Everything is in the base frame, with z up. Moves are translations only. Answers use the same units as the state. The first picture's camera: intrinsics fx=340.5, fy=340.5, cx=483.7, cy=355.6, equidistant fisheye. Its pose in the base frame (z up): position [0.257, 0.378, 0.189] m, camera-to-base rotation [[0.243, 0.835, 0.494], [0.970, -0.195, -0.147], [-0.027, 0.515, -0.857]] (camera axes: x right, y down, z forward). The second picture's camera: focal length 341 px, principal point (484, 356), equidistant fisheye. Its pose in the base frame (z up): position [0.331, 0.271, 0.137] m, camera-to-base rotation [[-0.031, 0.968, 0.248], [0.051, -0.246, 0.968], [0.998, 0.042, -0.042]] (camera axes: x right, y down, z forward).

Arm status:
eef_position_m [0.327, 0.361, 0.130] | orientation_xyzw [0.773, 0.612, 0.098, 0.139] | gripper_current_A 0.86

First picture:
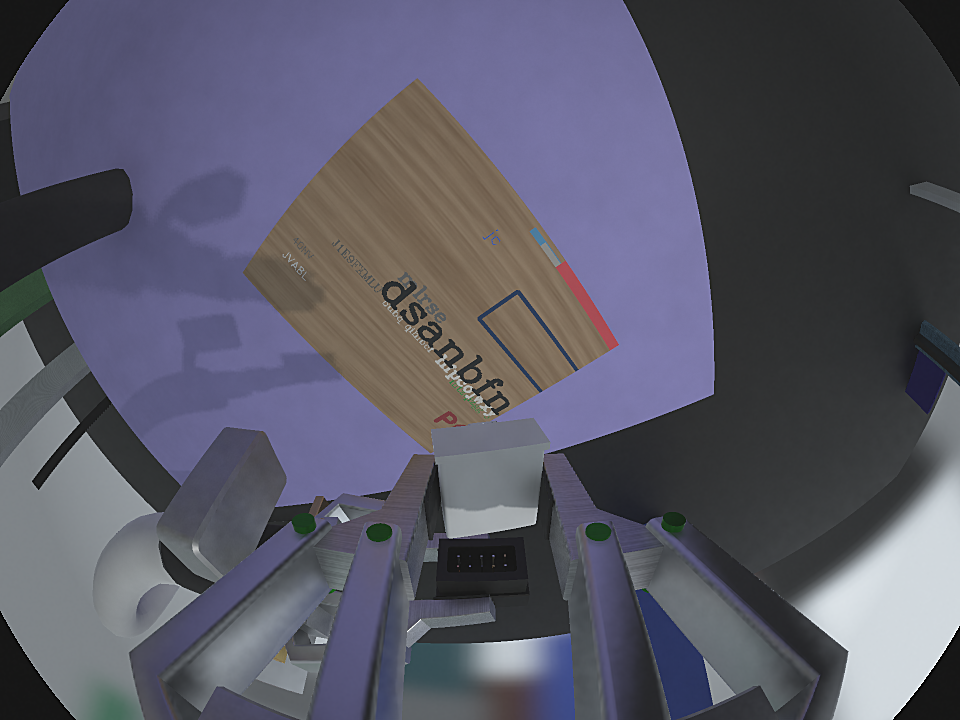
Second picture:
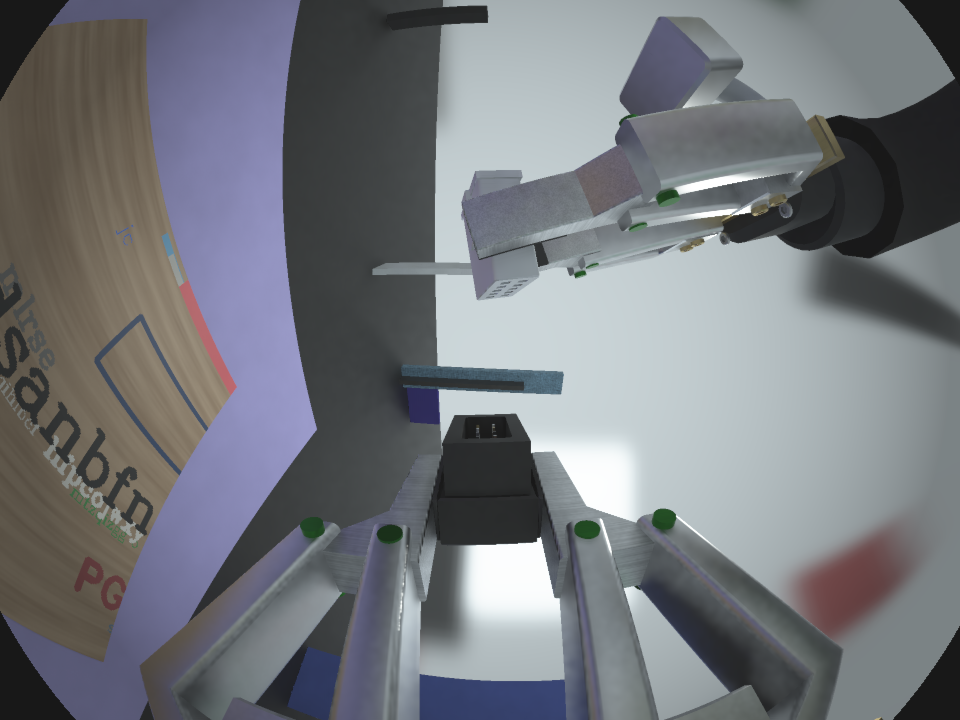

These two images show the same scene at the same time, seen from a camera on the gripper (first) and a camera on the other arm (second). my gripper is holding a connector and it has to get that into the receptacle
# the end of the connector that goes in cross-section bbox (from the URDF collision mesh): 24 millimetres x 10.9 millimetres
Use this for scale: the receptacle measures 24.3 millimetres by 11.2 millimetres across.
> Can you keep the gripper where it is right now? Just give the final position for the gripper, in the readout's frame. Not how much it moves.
[0.327, 0.361, 0.130]
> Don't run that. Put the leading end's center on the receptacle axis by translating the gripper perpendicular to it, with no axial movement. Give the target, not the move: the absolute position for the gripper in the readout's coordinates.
[0.327, 0.358, 0.124]
